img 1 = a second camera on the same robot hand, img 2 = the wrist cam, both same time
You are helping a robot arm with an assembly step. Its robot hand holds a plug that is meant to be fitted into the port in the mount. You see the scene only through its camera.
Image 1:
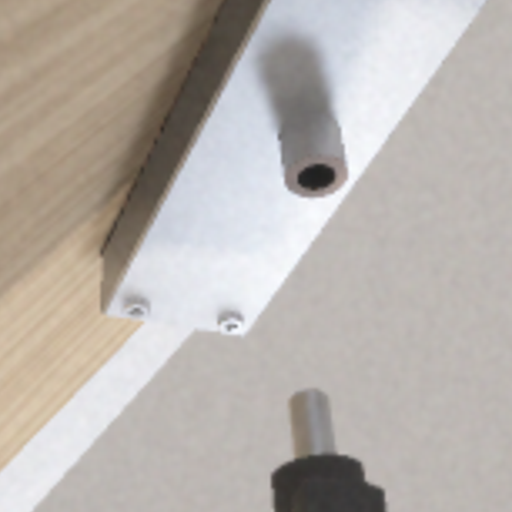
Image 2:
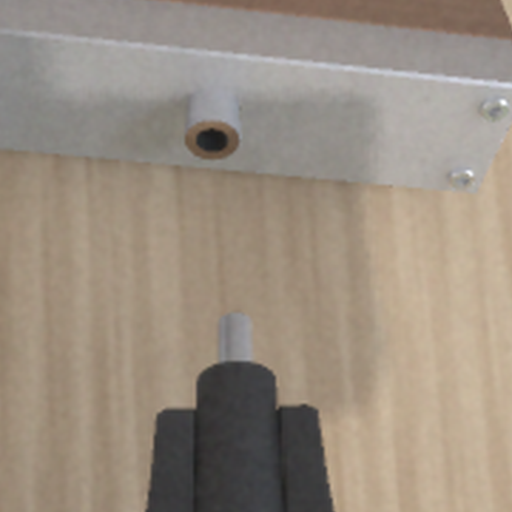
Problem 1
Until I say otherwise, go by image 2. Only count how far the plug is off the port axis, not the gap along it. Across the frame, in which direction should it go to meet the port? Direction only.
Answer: left
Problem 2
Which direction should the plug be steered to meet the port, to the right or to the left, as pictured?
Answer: It should be steered to the left.
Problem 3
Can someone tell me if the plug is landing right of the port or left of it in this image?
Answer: It's landing right of it.
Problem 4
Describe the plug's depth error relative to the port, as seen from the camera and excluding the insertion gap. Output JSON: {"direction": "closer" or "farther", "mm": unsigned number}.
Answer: {"direction": "farther", "mm": 4}
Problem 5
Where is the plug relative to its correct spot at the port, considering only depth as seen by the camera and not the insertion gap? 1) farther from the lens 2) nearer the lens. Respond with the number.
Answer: 1
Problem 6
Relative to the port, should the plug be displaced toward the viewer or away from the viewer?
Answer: Toward the viewer
